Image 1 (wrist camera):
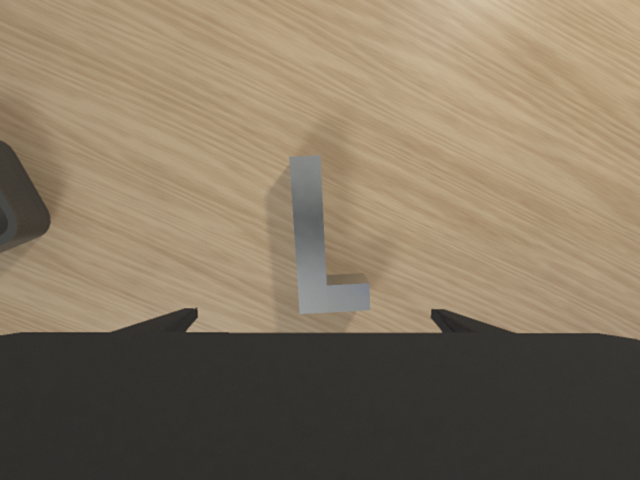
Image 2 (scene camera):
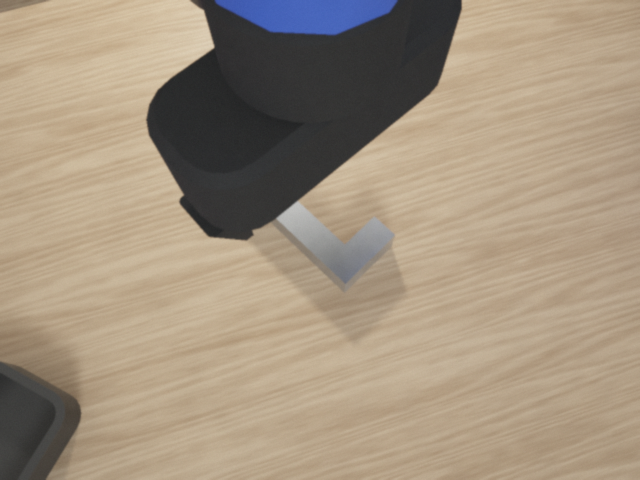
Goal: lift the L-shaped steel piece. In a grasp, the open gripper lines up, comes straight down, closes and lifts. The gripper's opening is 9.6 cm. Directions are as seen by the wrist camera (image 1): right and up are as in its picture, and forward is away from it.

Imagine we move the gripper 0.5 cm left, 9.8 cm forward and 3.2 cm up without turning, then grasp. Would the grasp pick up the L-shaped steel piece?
Yes
